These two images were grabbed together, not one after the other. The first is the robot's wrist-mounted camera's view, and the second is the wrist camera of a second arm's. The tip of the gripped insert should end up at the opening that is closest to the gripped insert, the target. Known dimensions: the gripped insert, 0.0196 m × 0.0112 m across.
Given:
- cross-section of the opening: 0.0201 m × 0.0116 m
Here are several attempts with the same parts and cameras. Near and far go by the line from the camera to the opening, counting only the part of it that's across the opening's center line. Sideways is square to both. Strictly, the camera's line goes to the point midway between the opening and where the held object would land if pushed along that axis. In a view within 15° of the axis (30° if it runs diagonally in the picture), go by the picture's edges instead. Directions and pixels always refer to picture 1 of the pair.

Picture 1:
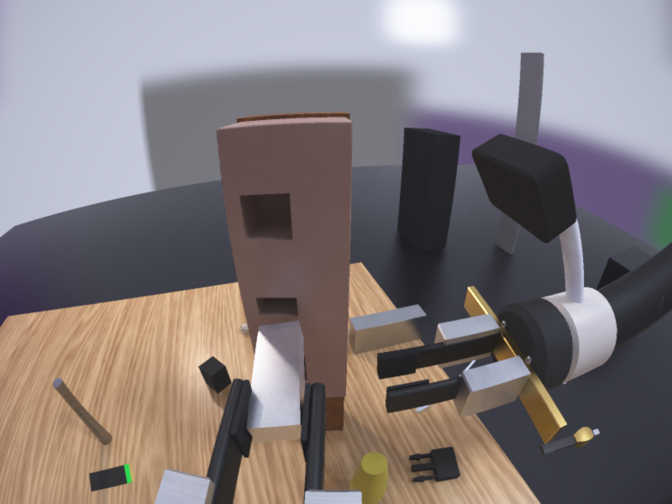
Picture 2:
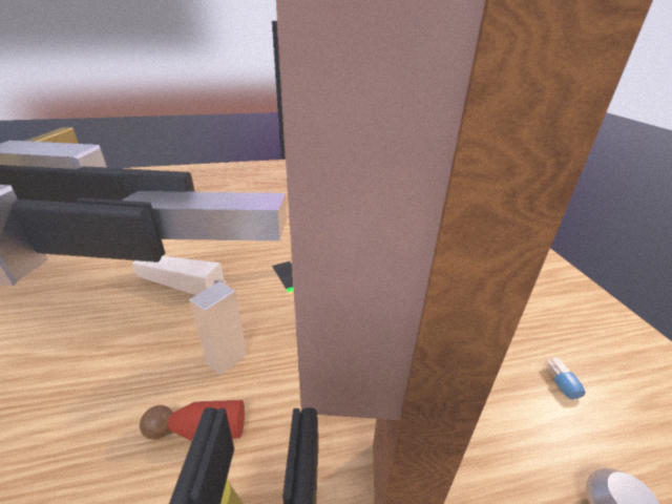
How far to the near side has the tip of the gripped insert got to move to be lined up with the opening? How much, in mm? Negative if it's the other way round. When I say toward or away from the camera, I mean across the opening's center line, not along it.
7.7

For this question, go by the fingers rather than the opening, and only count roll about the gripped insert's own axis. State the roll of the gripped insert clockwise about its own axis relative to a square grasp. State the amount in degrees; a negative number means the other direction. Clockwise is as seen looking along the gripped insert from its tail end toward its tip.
-8

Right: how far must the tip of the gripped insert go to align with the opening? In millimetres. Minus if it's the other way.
-4.1

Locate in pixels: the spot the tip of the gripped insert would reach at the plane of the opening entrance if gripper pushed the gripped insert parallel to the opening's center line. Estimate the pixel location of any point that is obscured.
(283, 320)

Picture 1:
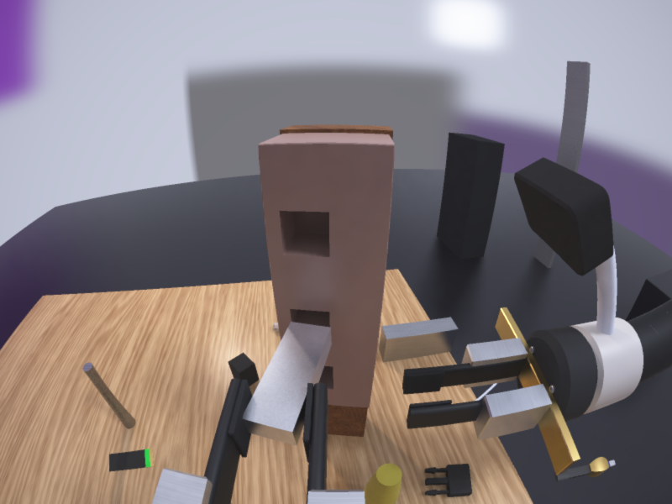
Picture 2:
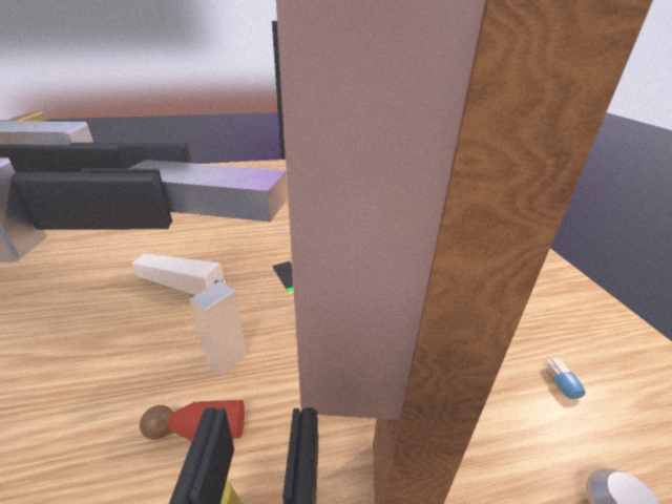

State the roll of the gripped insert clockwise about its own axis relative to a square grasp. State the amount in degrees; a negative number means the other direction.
-2

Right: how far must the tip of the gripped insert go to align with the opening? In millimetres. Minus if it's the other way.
-2.3

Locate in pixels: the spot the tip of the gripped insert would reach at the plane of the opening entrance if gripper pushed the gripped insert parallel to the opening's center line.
(314, 320)

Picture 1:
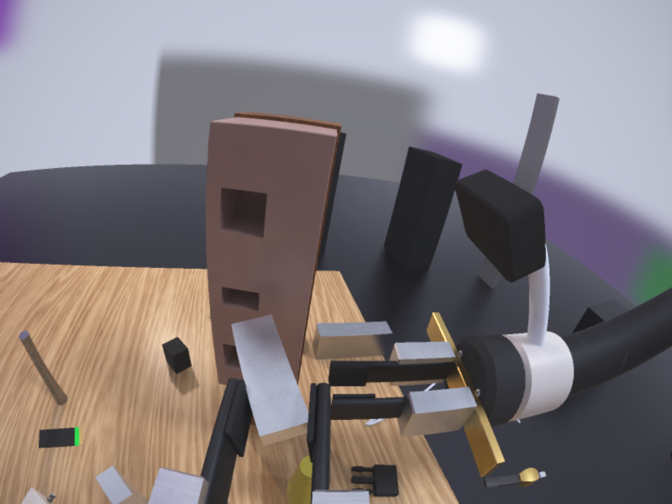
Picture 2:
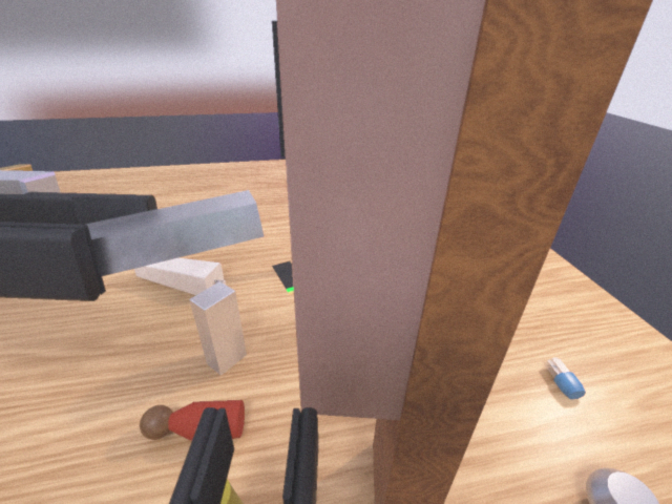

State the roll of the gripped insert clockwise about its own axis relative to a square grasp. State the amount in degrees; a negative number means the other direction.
2

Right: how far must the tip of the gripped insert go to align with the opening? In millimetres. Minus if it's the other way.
-11.1

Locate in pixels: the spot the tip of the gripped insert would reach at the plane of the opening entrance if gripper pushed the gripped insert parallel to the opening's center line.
(259, 306)

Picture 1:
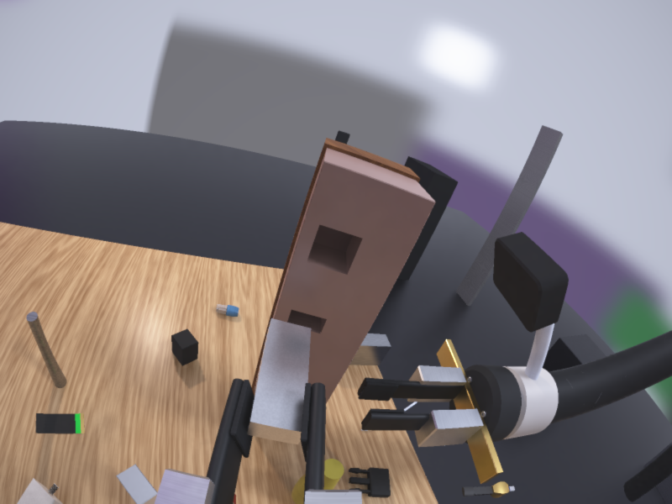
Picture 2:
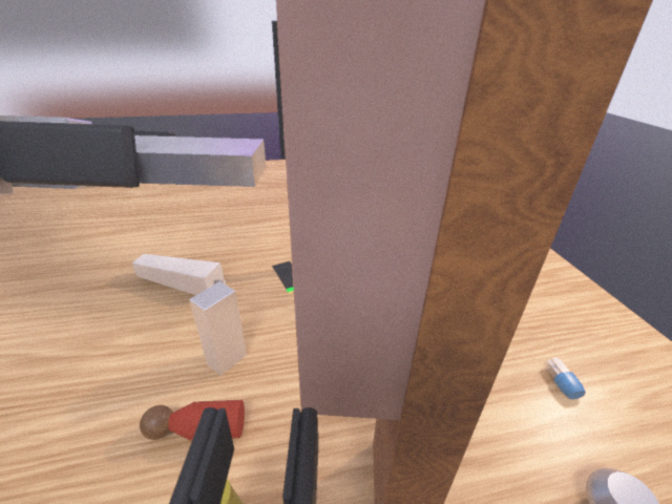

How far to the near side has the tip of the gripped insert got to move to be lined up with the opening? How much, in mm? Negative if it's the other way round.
-8.5

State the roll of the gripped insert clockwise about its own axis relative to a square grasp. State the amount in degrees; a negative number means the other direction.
19

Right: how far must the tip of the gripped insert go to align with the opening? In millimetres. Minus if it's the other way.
8.3

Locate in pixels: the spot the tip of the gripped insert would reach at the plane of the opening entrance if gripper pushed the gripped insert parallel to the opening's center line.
(293, 307)
